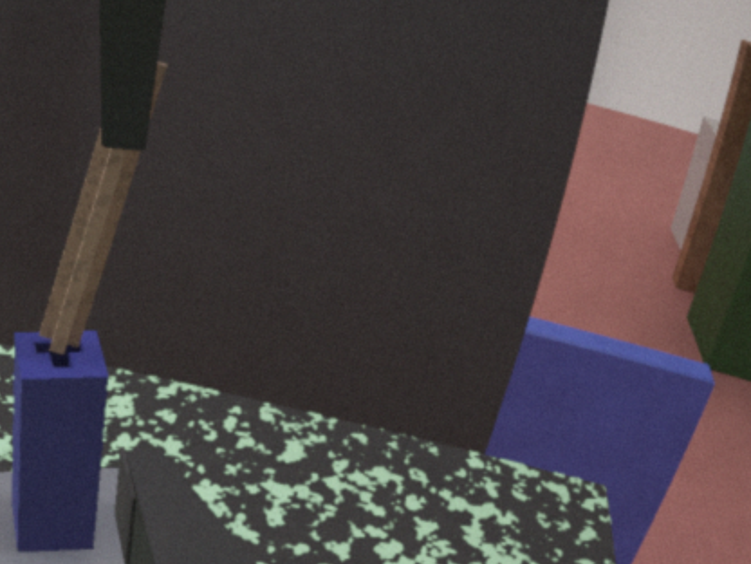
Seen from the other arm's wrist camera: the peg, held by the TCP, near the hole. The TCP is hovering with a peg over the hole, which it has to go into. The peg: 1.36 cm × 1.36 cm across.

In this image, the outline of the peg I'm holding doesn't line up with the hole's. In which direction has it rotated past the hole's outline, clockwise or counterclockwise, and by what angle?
Clockwise, 12°.
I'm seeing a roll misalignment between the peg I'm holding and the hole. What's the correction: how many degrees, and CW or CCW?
12° CCW
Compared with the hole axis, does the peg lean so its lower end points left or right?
left
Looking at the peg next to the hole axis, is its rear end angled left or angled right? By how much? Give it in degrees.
14° right
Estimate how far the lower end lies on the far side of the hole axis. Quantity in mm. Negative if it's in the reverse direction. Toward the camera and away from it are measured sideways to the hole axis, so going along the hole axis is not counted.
1.5
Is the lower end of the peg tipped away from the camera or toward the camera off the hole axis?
toward
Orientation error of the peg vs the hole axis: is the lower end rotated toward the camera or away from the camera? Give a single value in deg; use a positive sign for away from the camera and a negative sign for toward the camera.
-9
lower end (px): [58, 344]
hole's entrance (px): [60, 354]
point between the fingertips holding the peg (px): [125, 134]
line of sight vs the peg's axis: 67°
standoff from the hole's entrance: 2.8 mm
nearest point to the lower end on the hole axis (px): [60, 346]
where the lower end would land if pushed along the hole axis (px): [57, 351]
